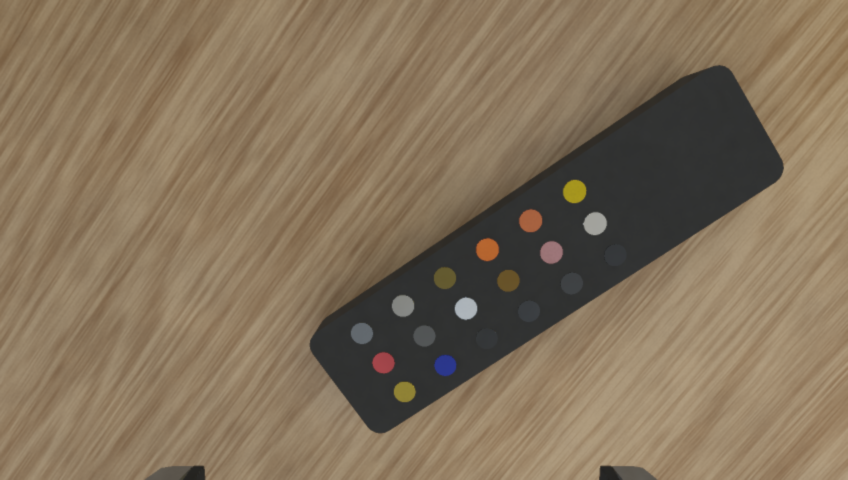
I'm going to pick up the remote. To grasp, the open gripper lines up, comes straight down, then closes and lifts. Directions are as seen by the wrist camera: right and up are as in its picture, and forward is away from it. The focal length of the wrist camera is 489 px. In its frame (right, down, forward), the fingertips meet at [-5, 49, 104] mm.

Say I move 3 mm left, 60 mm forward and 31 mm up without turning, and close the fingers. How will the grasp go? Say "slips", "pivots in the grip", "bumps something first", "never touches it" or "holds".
bumps something first

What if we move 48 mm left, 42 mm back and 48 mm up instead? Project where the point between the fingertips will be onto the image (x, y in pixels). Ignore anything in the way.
[6, 254]

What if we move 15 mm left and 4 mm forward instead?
[334, 464]

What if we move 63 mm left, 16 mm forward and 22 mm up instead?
[146, 351]

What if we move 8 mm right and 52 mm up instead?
[438, 227]

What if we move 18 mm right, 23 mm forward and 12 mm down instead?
[476, 479]
